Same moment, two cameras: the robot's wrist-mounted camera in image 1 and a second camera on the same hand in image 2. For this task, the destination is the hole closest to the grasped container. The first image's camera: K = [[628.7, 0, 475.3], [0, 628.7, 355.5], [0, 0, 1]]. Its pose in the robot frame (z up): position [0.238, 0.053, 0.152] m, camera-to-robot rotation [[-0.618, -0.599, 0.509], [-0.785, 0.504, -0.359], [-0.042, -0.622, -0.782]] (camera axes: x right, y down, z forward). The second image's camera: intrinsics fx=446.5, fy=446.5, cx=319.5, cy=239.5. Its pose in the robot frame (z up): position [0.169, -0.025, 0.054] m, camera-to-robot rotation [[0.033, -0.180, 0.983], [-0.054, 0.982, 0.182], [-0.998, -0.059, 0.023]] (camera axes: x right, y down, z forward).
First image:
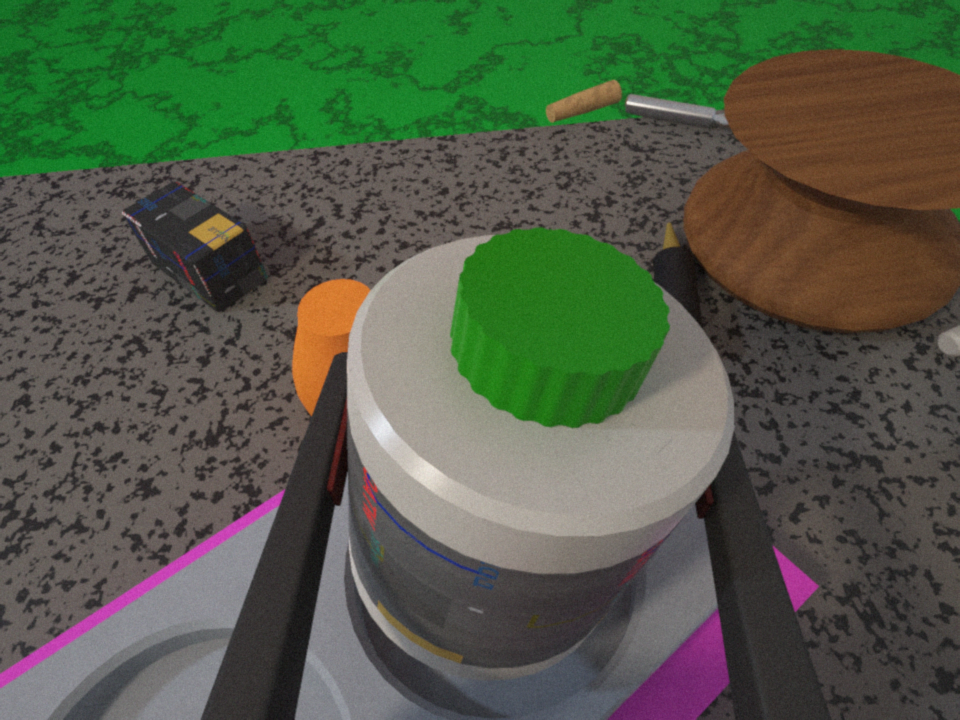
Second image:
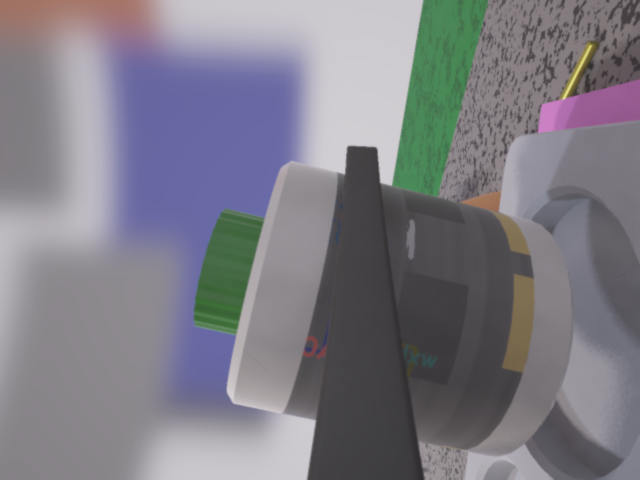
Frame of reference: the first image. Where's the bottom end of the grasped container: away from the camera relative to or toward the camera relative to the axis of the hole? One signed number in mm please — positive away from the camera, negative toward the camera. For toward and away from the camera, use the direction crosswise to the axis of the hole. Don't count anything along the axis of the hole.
-1

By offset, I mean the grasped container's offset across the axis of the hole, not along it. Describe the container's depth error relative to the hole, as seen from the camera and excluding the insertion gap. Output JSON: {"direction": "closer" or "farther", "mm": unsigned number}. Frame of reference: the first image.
{"direction": "closer", "mm": 1}

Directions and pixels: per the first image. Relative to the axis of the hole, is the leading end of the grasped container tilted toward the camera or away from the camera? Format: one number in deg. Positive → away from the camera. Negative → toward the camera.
-3

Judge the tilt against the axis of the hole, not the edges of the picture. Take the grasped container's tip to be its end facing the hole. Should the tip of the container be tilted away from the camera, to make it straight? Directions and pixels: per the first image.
Yes

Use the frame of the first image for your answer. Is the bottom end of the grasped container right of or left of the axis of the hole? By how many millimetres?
Left, 2 mm

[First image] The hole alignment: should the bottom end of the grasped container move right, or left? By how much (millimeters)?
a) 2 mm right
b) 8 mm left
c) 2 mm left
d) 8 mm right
a

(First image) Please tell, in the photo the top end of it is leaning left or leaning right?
right

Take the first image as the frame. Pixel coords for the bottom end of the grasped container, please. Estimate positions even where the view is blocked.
[482, 540]

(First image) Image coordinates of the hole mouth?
[493, 555]

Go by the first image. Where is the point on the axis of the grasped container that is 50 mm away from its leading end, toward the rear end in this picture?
[524, 416]

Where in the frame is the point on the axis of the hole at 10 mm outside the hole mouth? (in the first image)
[492, 540]

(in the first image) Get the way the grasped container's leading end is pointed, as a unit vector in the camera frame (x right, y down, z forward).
[-0.14, 0.67, 0.73]

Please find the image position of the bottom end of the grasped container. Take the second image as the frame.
[501, 332]

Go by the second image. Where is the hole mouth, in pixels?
[550, 327]

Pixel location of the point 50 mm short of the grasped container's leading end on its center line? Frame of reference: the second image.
[325, 292]

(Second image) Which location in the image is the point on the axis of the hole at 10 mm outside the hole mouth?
[513, 325]

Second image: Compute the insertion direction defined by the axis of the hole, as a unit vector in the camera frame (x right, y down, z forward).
[1.00, 0.06, -0.02]

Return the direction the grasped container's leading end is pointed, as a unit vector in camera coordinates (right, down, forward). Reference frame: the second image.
[0.97, 0.23, 0.07]

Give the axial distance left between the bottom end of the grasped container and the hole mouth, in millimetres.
13 mm

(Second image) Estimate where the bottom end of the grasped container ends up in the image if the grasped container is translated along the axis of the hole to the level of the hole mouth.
[547, 335]

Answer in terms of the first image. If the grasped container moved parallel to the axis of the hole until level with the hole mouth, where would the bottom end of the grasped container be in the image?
[484, 560]
